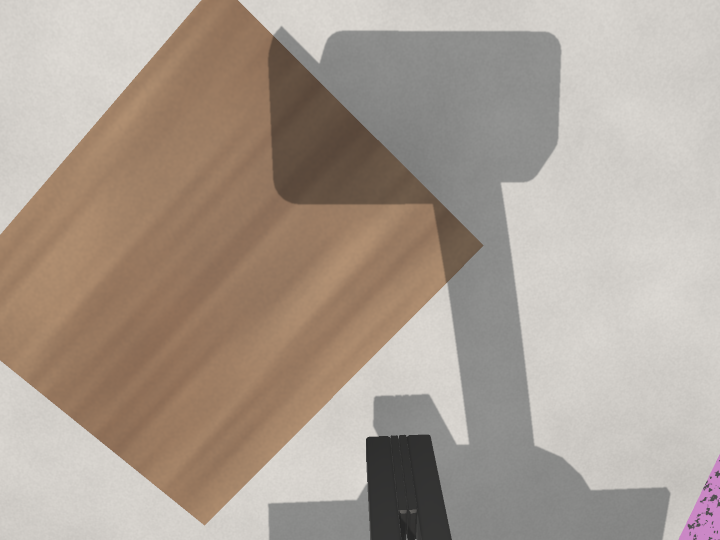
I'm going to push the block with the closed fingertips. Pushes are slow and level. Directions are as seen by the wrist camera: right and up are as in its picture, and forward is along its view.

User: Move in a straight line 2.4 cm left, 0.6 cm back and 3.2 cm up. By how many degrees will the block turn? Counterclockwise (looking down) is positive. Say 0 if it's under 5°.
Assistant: 0

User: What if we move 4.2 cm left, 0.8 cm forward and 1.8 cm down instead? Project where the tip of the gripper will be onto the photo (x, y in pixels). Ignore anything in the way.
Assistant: (234, 505)

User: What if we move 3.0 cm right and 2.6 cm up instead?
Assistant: (518, 340)

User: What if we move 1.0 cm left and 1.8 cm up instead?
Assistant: (358, 377)

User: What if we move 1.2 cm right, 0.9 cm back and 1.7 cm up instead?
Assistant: (452, 387)

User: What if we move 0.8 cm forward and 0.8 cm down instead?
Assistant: (395, 466)
